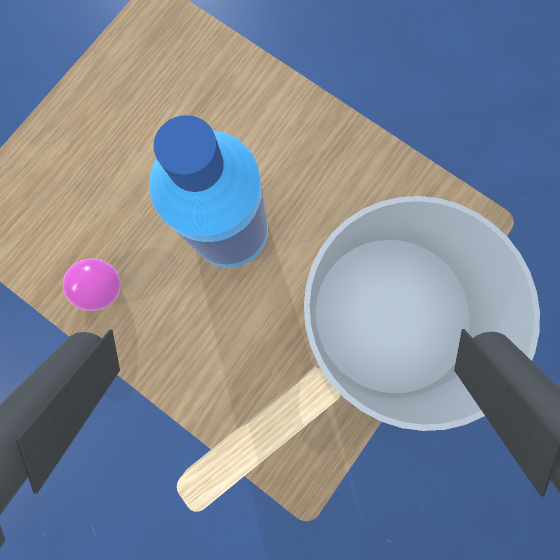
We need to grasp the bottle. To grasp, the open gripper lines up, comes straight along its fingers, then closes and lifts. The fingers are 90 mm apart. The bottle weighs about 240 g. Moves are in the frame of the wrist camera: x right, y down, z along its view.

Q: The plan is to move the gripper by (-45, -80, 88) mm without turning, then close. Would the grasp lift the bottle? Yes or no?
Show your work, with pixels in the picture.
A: Open fingertips: (101, 155) and (284, 153)
Their height above the table: 123 mm
Way in: clear.
The fingers overlap it by 24 mm from their tips.
Width at the pads: 27 mm
Once gripped, the pads press on it head-on.
Weight: about 240 g
Center of mass: (217, 206)
The pads can hold that.
Answer: Yes

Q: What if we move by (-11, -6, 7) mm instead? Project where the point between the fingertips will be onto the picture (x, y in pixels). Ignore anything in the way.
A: (246, 325)

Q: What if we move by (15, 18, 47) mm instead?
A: (323, 375)

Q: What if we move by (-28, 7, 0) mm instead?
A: (178, 378)

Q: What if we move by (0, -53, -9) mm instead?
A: (286, 136)
